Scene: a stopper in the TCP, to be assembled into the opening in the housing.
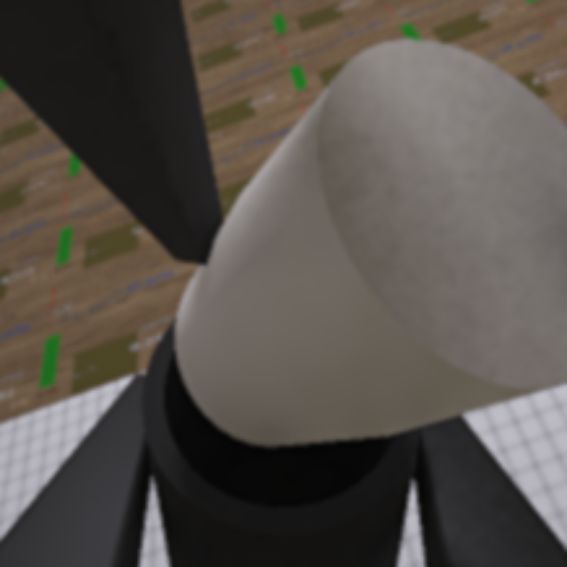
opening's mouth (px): [282, 383]
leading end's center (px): [264, 340]
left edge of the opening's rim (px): [164, 385]
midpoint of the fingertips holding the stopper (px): [395, 275]
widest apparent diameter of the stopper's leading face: 199 px
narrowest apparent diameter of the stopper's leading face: 167 px
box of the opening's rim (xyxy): [163, 287, 401, 507]
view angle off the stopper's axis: 29.5 deg
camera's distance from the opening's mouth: 10.7 cm
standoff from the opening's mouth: 6 mm
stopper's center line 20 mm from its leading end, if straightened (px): [262, 228]
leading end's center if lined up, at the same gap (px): [282, 352]
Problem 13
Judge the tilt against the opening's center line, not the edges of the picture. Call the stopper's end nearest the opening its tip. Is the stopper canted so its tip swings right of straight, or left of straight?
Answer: Left
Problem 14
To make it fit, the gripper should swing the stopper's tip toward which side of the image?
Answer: Right
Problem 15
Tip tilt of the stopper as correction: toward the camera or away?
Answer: As correction, the tip should be tilted 19.3° toward the camera.
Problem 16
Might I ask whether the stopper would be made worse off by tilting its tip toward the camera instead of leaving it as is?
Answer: No
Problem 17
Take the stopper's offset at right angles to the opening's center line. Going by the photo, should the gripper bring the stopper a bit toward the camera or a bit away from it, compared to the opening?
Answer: A bit toward the camera, 2 mm.
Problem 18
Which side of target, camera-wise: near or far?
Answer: Far.
